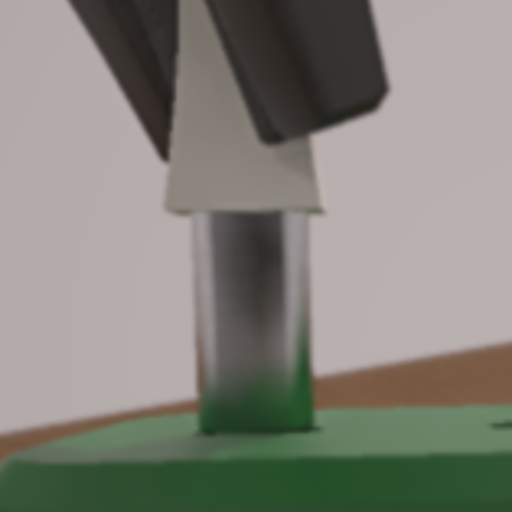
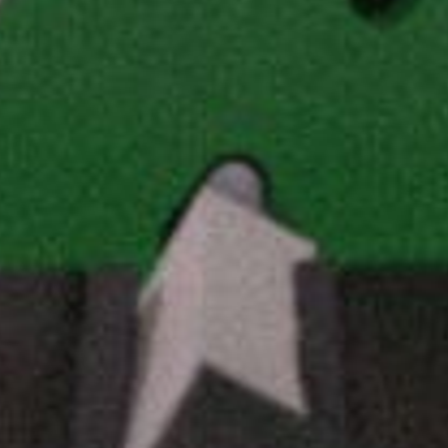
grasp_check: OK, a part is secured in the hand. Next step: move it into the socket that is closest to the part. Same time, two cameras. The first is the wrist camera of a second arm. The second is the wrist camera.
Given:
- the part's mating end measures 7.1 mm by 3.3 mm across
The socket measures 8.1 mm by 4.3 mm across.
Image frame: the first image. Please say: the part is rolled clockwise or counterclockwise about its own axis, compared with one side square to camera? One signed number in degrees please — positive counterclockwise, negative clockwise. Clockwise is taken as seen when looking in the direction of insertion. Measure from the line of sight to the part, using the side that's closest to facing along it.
-7
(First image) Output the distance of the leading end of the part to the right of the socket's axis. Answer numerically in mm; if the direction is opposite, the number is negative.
-0.1
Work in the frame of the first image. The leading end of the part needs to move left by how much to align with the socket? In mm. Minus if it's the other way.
-0.1
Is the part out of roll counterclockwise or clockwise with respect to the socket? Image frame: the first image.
Counterclockwise
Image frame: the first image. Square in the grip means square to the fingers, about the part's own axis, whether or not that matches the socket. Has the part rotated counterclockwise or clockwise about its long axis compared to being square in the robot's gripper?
Clockwise
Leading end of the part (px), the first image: (257, 428)
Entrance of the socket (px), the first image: (259, 431)
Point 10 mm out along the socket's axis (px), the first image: (253, 268)
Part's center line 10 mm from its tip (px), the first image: (251, 265)
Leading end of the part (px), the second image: (218, 218)
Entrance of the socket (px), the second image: (215, 215)
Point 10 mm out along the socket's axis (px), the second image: (212, 269)
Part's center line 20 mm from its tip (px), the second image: (212, 343)
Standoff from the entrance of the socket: 0.2 mm
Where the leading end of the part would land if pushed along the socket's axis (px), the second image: (218, 218)
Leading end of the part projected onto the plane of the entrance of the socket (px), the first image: (257, 431)
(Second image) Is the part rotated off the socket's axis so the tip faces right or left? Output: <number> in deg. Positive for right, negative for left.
0
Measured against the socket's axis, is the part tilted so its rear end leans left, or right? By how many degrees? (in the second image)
0°
